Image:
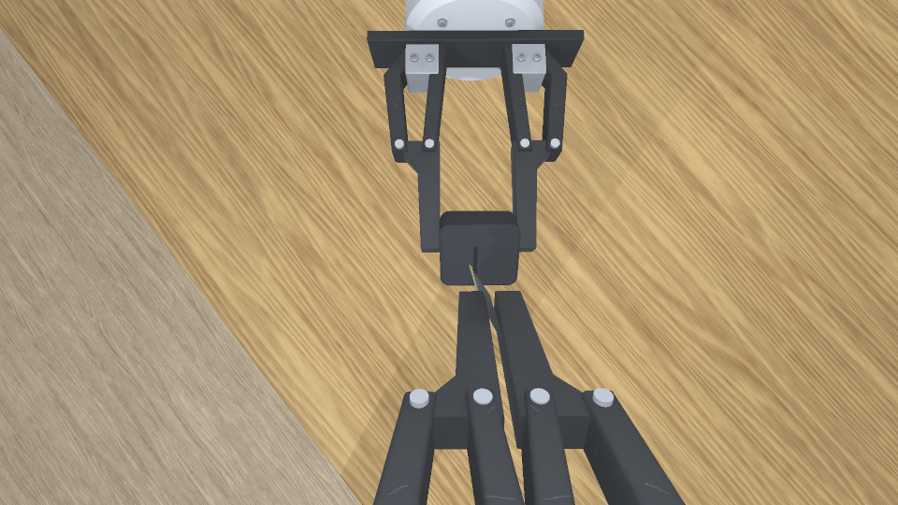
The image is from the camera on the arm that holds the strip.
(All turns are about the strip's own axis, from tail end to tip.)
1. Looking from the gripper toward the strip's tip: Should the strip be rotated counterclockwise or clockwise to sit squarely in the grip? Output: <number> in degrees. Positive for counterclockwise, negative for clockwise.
-16.1

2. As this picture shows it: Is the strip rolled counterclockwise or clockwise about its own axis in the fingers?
counterclockwise

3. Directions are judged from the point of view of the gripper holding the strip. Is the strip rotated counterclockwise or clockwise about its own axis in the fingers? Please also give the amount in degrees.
counterclockwise, 16.1°
